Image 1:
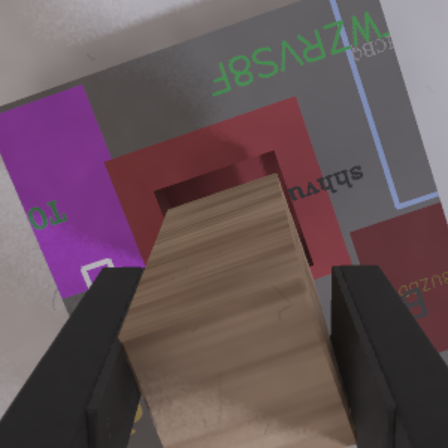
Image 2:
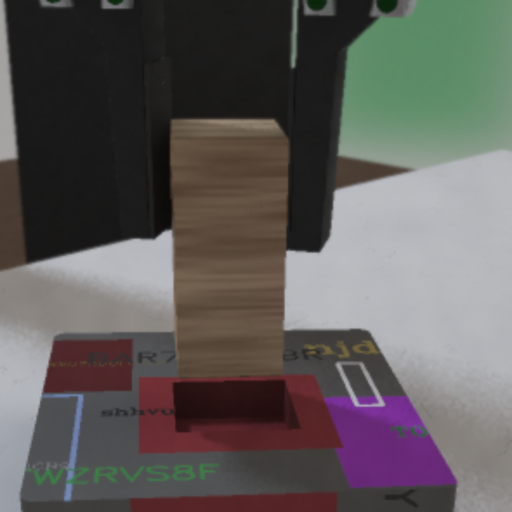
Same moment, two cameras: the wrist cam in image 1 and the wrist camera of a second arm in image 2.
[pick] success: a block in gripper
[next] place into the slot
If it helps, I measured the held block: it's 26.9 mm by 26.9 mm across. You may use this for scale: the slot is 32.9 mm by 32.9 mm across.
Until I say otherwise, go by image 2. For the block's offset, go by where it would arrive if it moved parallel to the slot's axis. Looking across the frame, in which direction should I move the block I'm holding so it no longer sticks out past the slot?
To the right.
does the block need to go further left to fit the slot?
no
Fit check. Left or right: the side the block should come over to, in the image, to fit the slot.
Right
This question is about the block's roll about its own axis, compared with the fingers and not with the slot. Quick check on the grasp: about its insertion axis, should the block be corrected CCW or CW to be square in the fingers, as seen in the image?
CW
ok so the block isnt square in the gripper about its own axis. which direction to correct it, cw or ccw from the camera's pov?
cw
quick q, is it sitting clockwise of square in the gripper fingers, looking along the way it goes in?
no
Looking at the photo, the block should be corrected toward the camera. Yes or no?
No
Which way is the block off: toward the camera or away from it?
Toward the camera, 1.1 mm.
